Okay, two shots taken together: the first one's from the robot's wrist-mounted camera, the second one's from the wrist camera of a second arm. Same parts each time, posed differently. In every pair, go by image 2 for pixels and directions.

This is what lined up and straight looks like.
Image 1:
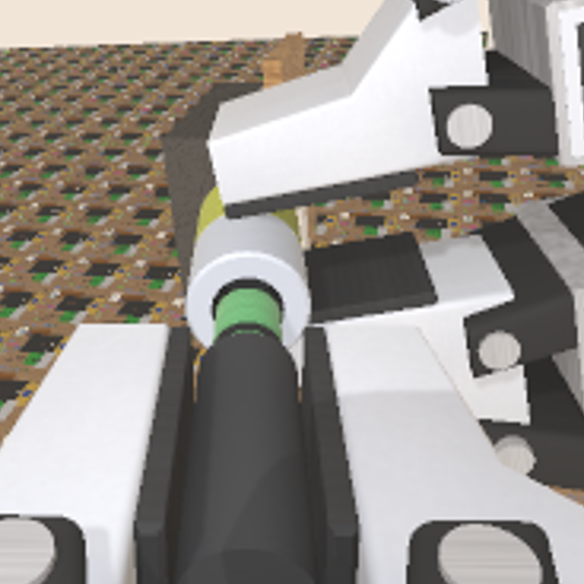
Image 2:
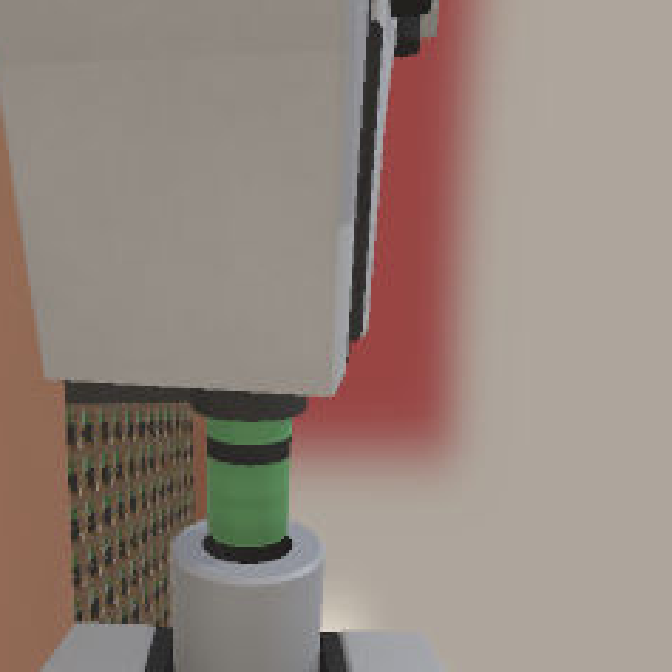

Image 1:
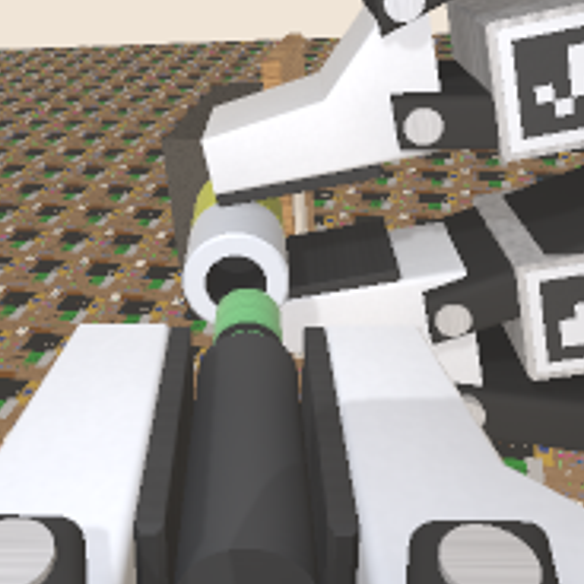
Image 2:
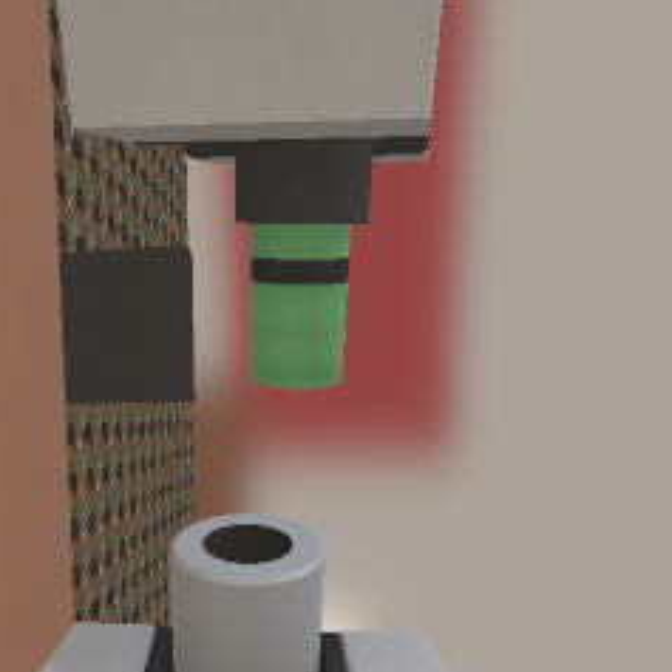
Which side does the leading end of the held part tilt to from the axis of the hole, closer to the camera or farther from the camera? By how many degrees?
0 deg
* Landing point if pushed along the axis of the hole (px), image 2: (288, 556)
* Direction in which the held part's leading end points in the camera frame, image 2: [0.00, 0.93, 0.37]

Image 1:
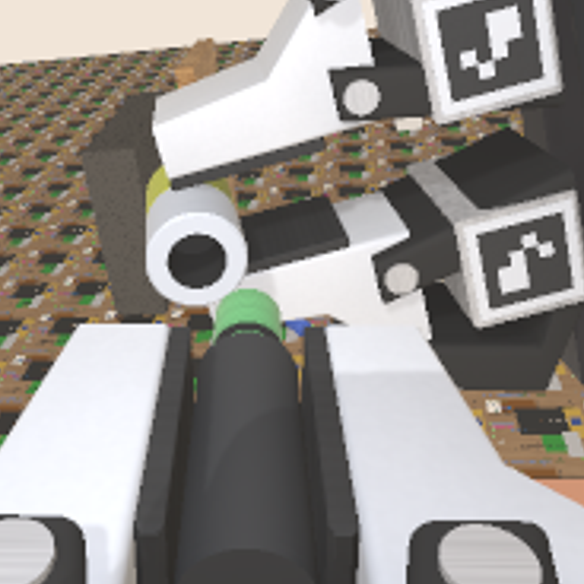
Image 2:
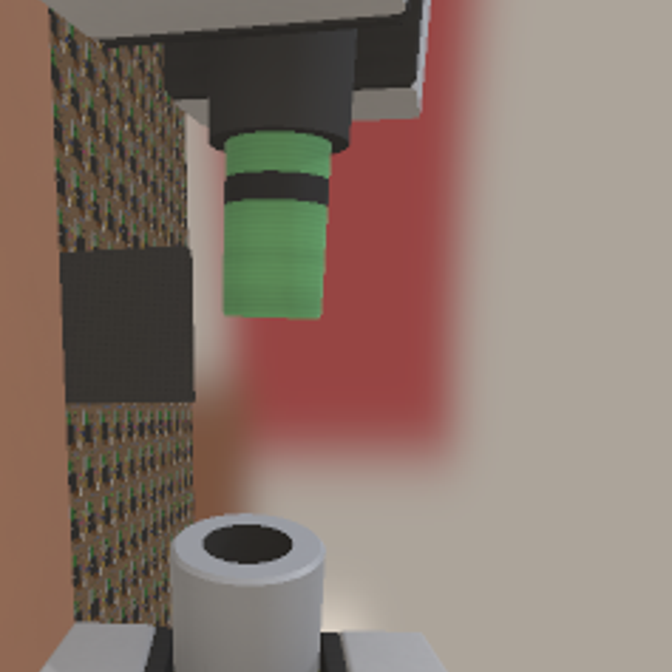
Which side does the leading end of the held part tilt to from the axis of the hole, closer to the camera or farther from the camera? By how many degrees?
Closer, 7 deg
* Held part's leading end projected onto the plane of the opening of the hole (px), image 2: (265, 569)
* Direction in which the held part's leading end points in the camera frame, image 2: [-0.03, 0.97, 0.25]
